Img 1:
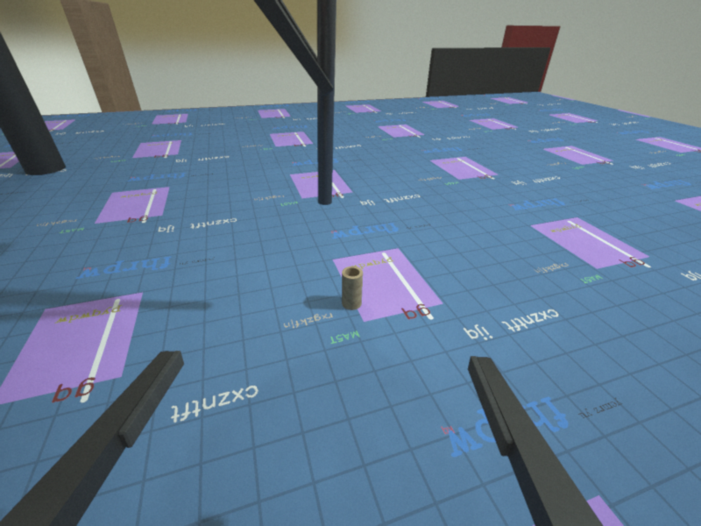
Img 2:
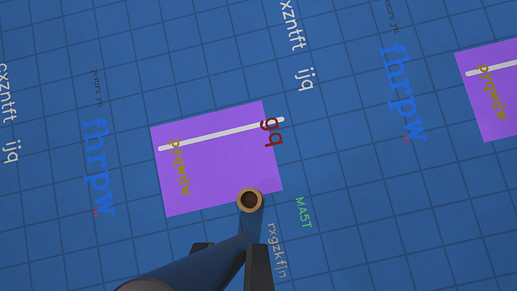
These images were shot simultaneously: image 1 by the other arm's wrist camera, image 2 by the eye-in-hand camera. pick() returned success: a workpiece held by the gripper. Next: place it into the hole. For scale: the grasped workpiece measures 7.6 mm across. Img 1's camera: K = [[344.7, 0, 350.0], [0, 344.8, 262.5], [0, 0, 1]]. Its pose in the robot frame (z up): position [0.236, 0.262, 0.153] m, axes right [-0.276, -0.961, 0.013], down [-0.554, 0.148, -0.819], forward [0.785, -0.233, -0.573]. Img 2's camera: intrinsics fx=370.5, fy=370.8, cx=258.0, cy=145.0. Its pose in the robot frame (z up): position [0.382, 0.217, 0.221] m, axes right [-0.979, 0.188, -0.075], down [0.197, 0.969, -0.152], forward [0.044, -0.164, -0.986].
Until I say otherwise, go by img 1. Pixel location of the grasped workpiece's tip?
[324, 201]
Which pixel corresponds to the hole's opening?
[352, 272]
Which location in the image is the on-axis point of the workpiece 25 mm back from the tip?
[325, 154]
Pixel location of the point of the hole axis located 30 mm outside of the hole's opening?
[353, 229]
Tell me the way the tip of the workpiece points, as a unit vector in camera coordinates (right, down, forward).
[-0.05, 0.81, 0.59]
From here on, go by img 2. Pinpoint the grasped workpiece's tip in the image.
[249, 240]
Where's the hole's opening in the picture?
[249, 199]
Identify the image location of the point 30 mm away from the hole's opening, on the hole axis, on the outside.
[242, 199]
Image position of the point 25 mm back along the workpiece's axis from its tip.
[242, 245]
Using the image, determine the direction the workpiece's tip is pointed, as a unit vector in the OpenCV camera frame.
[0.06, 0.19, 0.98]
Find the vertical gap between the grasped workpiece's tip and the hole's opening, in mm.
50.2
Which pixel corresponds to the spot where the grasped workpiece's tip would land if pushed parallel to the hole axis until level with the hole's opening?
[258, 230]
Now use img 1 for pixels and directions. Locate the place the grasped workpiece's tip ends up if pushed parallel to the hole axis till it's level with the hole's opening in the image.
[327, 278]
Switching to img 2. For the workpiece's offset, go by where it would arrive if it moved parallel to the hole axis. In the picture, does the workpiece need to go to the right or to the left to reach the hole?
It needs to go to the left.
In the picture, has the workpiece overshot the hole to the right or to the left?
It has overshot to the right.
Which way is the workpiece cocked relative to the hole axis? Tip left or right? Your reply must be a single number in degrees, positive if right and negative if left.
-1
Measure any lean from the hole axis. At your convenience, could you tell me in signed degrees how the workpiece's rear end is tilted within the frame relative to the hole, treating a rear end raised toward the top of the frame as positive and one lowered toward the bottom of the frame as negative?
+2°
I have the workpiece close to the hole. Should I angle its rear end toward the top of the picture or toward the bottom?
Bottom
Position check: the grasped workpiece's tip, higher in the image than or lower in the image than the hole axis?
Lower
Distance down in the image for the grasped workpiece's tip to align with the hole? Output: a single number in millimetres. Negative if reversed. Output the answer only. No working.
-15.8
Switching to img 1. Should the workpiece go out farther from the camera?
Yes
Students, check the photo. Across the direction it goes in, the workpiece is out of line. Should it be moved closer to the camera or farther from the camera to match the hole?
Farther
